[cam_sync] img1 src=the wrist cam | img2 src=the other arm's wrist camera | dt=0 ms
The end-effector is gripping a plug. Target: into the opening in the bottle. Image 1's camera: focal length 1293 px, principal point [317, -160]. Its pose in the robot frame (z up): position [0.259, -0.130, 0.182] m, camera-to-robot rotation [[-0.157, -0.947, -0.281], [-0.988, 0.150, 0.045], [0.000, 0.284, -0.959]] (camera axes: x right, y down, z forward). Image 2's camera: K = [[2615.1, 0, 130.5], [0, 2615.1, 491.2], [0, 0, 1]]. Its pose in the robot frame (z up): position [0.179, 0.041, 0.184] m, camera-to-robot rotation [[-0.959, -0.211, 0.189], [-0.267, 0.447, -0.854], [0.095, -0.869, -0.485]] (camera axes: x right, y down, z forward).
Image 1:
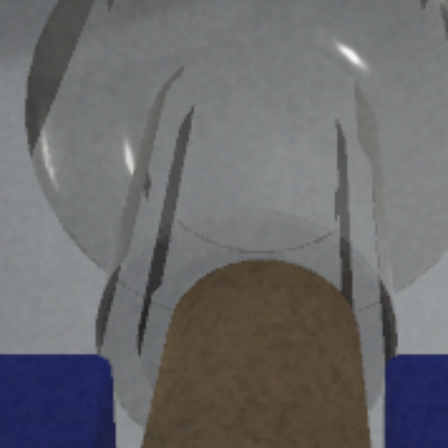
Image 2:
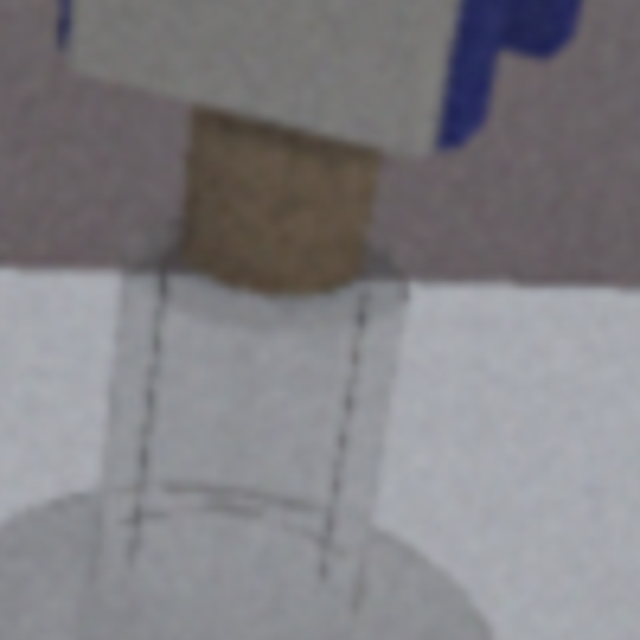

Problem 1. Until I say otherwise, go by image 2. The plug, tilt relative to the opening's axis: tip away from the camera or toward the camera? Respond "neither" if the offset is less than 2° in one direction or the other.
neither
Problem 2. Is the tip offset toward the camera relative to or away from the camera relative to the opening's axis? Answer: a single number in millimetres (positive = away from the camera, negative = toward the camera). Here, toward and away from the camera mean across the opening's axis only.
1.1
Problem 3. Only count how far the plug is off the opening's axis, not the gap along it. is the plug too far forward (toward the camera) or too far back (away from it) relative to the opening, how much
too far back, 1.1 mm
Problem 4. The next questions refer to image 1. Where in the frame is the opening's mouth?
[246, 344]
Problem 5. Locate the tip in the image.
[263, 343]
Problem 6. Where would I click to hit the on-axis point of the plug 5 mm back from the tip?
[260, 398]
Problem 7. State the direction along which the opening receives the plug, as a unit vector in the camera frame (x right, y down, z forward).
[0.00, -0.28, 0.96]
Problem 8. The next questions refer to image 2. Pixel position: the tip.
[270, 258]
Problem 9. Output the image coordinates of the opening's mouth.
[266, 267]
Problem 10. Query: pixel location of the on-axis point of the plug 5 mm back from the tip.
[279, 189]
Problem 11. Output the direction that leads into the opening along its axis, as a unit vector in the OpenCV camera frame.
[-0.10, 0.87, 0.49]
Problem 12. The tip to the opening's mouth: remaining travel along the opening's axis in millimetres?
0.1 mm
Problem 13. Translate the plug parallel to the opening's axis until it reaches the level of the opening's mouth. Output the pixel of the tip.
[270, 260]
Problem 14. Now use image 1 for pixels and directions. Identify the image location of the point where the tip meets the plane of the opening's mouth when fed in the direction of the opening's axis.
[263, 341]
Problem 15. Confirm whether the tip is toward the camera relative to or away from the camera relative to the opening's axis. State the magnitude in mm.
Toward, 0.3 mm
